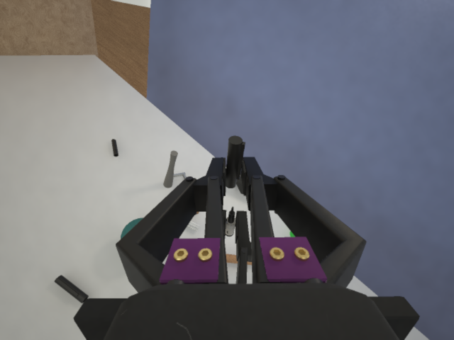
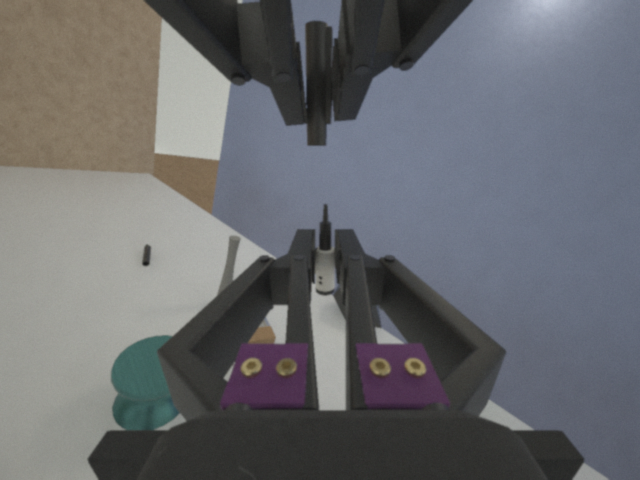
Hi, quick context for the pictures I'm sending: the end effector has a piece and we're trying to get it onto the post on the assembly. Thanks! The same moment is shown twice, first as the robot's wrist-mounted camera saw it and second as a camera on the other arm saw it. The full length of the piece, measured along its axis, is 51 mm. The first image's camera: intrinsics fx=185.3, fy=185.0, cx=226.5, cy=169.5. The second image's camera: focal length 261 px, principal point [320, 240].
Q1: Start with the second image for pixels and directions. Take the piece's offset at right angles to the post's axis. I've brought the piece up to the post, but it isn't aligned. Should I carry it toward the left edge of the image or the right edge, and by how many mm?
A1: The right edge, 4.7 mm
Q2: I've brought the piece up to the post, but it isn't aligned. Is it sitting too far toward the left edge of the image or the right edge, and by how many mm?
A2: The left edge, 4.7 mm
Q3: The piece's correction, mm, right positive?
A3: 4.7 mm
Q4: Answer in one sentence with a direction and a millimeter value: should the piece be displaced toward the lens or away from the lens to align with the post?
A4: It should be displaced 5.0 mm toward the lens.
